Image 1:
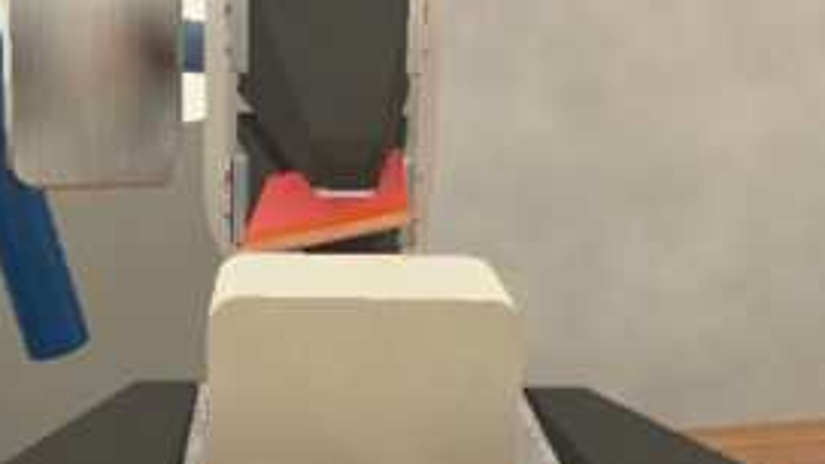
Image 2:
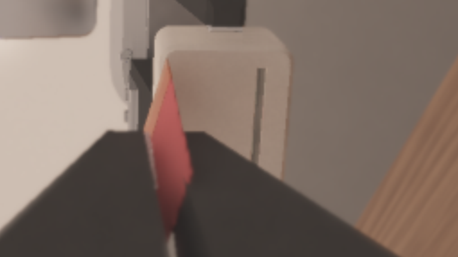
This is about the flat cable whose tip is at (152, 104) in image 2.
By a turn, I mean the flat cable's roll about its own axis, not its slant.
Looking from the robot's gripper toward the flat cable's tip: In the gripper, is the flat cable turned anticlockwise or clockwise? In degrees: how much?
14 degrees clockwise
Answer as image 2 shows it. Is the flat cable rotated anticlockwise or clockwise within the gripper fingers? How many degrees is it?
14 degrees clockwise
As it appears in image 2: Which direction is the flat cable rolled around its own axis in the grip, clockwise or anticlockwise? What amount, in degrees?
14 degrees clockwise
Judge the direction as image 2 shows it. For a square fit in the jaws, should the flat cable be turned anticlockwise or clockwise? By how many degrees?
14 degrees anticlockwise
